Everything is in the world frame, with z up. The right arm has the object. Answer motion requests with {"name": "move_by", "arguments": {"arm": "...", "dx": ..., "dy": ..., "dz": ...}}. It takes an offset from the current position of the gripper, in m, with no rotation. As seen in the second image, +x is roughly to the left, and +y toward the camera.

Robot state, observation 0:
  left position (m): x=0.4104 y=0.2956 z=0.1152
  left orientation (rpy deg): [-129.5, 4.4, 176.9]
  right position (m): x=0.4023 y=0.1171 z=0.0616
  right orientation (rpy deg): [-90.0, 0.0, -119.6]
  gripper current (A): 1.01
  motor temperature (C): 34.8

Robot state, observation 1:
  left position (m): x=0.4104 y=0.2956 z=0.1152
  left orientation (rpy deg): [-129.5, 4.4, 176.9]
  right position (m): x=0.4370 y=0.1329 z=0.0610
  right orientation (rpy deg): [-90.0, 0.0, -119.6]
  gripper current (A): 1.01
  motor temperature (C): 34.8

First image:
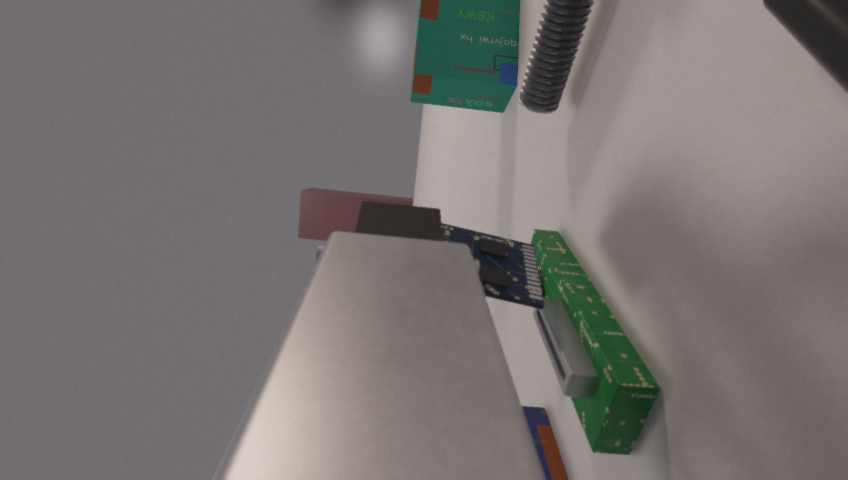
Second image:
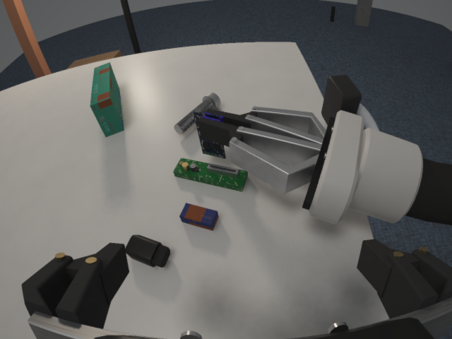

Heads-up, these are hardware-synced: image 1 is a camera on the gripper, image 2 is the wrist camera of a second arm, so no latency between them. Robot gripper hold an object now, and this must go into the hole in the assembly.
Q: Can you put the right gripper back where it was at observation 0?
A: {"name": "move_by", "arguments": {"arm": "right", "dx": -0.0347, "dy": -0.0158, "dz": 0.0006}}
